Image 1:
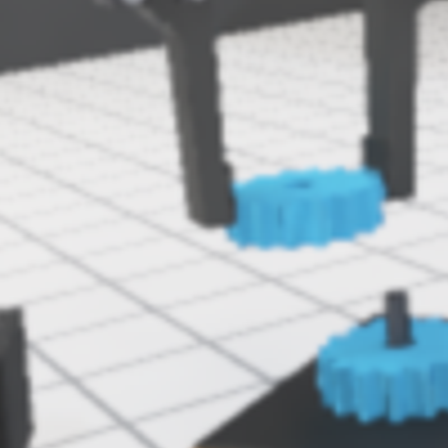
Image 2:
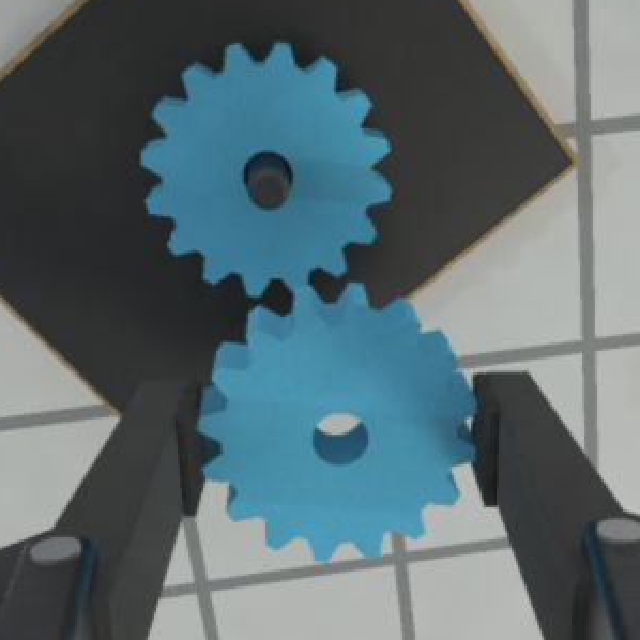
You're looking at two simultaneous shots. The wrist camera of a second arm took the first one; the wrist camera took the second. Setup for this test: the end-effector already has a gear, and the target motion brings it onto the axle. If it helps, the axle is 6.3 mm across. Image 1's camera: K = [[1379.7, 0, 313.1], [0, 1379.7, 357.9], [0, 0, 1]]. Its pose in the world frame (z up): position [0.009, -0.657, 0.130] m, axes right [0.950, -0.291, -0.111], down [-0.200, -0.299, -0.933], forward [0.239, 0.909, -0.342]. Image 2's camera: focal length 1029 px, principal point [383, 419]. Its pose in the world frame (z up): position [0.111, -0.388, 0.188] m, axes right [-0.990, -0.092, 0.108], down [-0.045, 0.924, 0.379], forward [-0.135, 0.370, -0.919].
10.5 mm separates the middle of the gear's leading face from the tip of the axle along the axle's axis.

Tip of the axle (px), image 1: [395, 291]
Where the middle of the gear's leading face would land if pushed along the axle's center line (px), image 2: [332, 386]
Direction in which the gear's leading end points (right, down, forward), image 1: [0.10, 0.94, 0.34]
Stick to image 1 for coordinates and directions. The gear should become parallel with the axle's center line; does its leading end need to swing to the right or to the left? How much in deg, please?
1° right
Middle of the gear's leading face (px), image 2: [336, 410]
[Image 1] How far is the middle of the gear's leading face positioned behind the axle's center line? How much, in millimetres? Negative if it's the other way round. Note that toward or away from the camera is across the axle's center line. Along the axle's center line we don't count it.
26.1
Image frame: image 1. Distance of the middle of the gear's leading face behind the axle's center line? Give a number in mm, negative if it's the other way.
26.1
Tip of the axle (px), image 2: [268, 190]
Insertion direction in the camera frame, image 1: [0.11, 0.93, 0.34]
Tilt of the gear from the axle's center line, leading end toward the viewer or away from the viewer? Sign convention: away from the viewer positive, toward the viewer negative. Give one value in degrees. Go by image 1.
0
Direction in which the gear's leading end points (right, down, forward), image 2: [-0.09, -0.38, 0.92]
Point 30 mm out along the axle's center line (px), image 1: [383, 167]
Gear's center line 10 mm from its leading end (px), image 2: [339, 435]
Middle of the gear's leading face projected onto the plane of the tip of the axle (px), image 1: [309, 269]
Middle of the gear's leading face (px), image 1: [305, 229]
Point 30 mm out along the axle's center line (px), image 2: [269, 232]
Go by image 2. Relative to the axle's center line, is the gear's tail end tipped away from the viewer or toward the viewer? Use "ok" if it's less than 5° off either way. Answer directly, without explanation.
ok
